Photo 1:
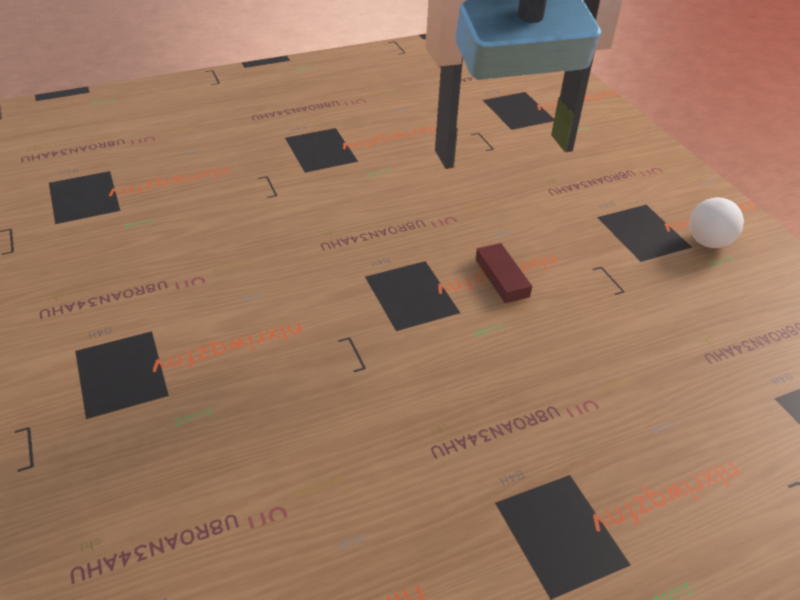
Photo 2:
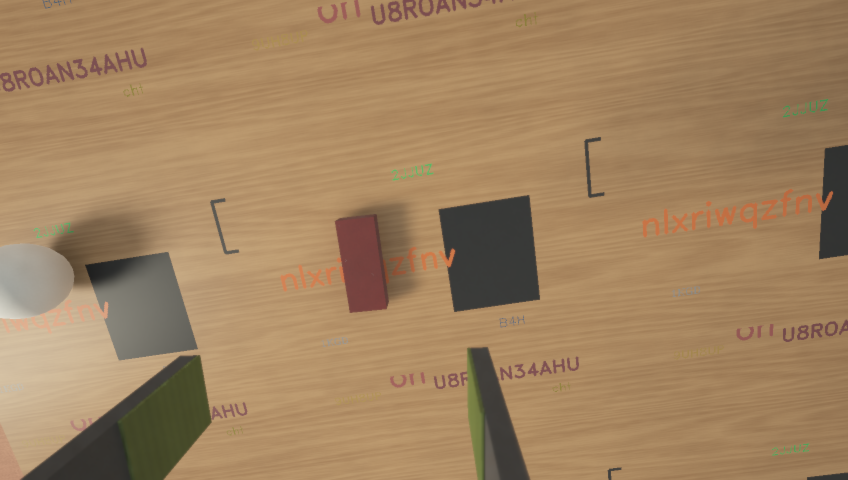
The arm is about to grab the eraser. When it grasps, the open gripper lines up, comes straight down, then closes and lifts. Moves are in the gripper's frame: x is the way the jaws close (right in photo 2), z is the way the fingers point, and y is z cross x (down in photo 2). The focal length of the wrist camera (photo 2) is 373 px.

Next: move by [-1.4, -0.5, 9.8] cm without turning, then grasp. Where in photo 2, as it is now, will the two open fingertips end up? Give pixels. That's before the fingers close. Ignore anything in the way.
[281, 279] and [426, 275]

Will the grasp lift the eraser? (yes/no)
no

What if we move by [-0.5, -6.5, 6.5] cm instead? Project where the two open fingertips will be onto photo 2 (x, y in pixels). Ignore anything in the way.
[256, 175] and [439, 168]

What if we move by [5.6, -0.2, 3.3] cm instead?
[390, 333] and [599, 327]

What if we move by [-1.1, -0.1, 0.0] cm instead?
[173, 387] and [433, 381]

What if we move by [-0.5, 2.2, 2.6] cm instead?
[242, 399] and [449, 394]

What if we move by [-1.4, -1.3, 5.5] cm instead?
[242, 292] and [423, 286]

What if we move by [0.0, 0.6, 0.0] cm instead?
[209, 406] and [467, 400]

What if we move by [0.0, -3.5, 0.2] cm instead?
[192, 281] and [465, 273]
